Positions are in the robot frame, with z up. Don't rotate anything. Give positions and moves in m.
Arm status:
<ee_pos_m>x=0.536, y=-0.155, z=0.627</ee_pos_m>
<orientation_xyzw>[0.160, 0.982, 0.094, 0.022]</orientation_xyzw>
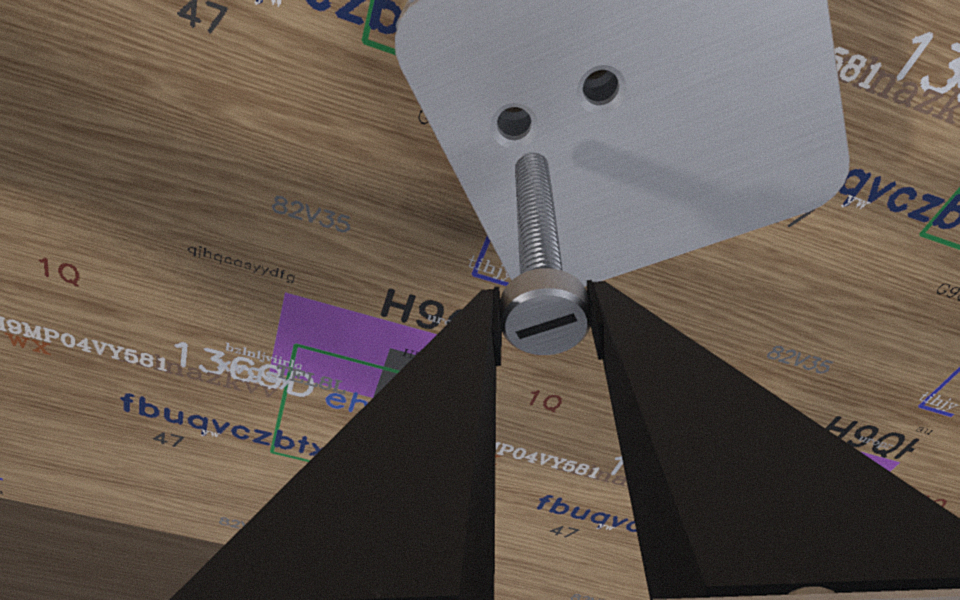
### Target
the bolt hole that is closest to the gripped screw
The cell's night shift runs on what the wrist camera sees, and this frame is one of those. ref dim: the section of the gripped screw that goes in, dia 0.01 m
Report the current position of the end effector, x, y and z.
x=0.536, y=-0.155, z=0.627

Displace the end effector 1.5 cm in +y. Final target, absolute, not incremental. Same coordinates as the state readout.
x=0.536, y=-0.140, z=0.627
